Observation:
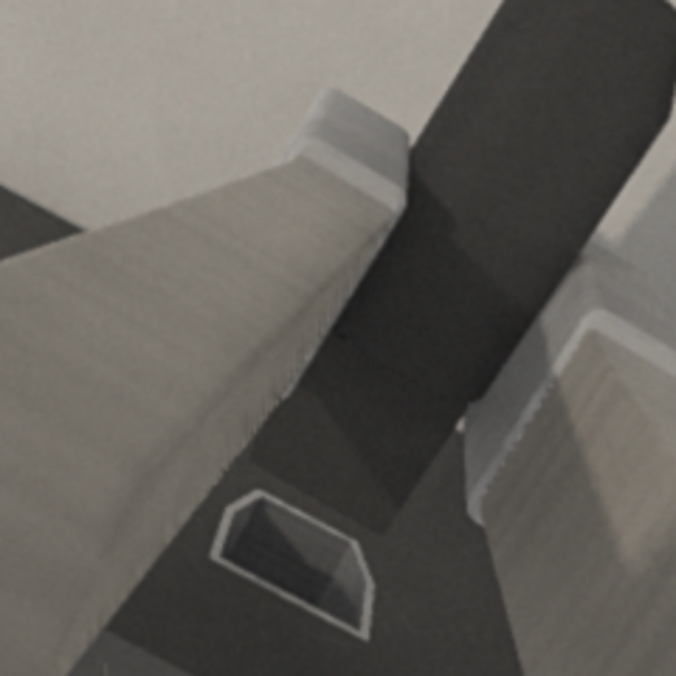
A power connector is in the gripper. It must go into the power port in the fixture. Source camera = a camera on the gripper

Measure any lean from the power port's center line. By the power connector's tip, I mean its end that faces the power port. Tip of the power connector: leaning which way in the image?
Left
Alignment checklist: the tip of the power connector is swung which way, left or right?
left
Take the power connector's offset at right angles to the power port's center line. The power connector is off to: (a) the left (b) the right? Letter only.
a
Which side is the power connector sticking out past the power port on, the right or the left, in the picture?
left
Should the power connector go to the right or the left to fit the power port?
It should go to the right.
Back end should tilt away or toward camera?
away
